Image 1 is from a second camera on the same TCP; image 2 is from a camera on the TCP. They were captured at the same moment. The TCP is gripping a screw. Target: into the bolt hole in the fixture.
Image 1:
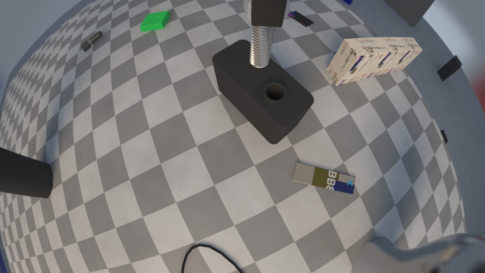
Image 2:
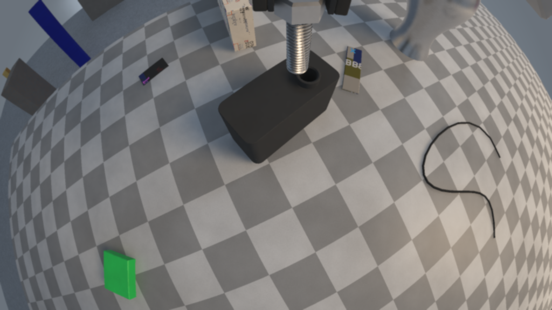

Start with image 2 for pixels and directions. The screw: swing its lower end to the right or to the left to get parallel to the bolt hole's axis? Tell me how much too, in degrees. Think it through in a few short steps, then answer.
Lower end at (297, 66)
30 mm back along its center line: (299, 23)
If it were straight, that would be at (302, 24)
The difference has a component of 2.8 px to the left
At about 2.29 px/mm, that's 2.8 / 2.29 = 1.2 mm
Its top leans asin(1.2 / 30) = 2° that way, so its lower end points to the right
=> 2° left
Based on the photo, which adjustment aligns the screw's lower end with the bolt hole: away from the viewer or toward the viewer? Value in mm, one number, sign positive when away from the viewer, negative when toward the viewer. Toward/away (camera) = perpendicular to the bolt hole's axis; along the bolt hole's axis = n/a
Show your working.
Image 2: lower end at (297, 66), bolt hole at (308, 73)
Image 1: lower end at (259, 61), bolt hole at (275, 91)
Let g be the gap along the axis, d the offset away from image 2's camera, and s the offset to the right in image 2
s ≈ -7.3 mm
In image 2 it looks 2.6 mm out along the axis: 0.65 g + 0.76 d + 0.03 s = 2.6
In image 1 it looks -14.5 mm across the axis (right is positive): 0.99 d + 0.13 s = -14.5
Solving: g = 20.3 mm, d = -13.7 mm
=> +13.7
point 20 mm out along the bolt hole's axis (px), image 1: (280, 74)
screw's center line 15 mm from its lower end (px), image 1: (261, 43)
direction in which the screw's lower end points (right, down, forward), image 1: [-0.01, 0.33, 0.95]
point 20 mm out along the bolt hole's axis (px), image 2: (312, 52)
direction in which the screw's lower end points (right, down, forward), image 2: [0.04, 0.30, 0.95]
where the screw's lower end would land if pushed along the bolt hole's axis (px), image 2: (294, 87)
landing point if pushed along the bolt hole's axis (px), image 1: (257, 79)
